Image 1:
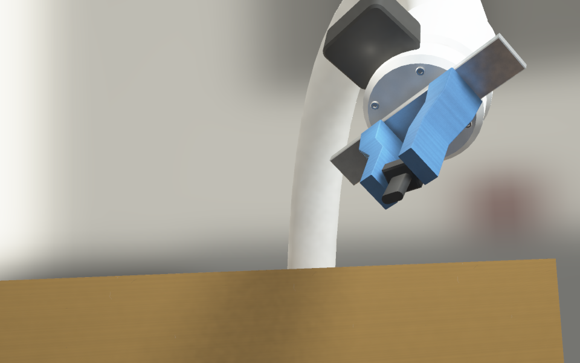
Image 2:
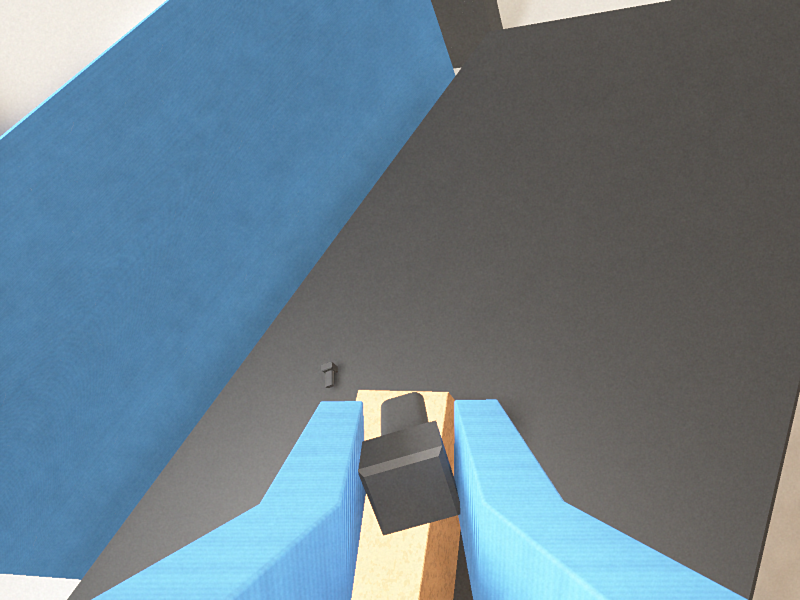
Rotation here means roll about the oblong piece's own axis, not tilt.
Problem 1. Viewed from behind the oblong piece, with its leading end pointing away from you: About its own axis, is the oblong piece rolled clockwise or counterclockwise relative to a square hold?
Counterclockwise
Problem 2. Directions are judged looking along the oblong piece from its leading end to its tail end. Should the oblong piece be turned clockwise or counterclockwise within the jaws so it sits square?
Counterclockwise
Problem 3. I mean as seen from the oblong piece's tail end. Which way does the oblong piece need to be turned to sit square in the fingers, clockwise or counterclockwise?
Clockwise
